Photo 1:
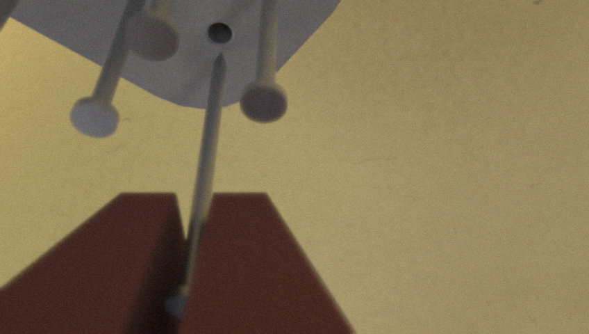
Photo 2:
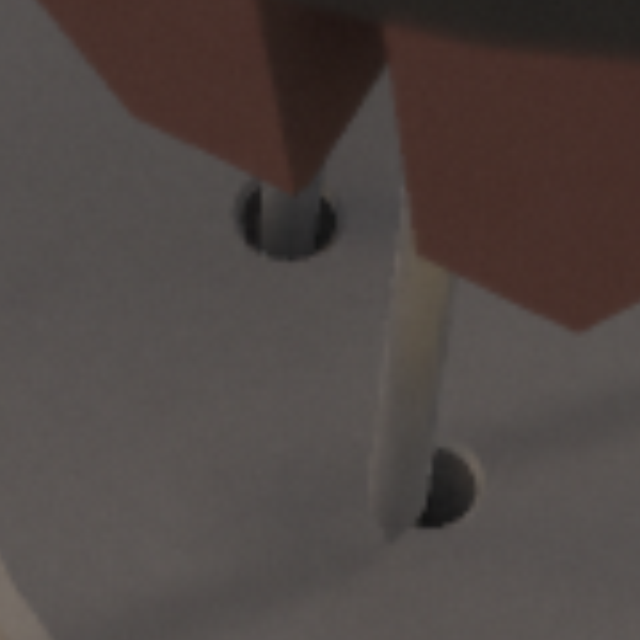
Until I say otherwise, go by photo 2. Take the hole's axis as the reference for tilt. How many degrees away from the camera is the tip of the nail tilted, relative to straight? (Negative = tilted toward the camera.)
2°
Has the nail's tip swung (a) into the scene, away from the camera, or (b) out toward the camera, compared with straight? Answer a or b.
a
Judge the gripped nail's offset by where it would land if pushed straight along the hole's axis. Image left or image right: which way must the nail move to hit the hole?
Image right
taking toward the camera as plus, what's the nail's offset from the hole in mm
+2.8 mm
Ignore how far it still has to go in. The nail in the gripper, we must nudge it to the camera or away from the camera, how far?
Away from the camera, 2.8 mm.
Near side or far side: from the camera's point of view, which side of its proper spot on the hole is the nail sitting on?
Near side
